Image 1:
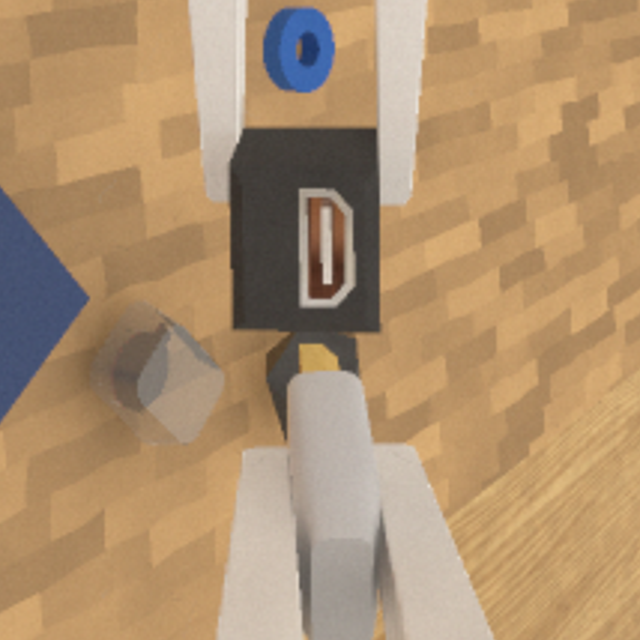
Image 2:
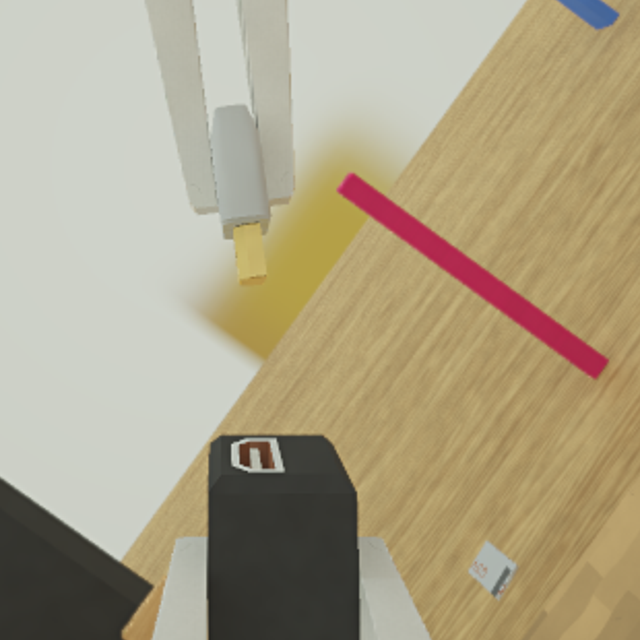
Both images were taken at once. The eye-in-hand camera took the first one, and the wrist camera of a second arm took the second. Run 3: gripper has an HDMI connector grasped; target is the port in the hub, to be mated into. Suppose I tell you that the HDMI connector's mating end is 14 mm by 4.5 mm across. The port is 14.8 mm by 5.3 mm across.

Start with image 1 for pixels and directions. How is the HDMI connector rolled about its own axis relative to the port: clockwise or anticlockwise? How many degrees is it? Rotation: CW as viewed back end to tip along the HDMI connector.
clockwise, 0.6°
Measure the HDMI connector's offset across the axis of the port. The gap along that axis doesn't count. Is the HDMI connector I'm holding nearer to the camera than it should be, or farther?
It's farther than it should be.
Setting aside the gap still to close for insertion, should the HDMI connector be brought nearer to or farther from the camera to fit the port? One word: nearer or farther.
nearer
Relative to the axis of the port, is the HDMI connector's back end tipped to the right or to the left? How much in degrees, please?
right, 7.4°
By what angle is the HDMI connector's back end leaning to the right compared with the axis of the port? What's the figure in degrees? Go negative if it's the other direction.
7.4
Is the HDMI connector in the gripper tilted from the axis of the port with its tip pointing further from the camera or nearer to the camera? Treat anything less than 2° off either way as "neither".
nearer
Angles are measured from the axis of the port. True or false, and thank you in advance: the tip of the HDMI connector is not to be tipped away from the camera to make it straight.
False
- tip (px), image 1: [318, 393]
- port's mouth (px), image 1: [326, 248]
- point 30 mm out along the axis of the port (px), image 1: [317, 342]
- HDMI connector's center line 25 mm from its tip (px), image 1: [337, 560]
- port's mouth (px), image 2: [255, 454]
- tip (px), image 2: [252, 282]
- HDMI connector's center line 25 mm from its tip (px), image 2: [234, 141]
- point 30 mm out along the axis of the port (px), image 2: [253, 263]
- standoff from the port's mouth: 26.3 mm
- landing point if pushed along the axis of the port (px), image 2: [254, 439]
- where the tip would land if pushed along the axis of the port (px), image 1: [326, 303]
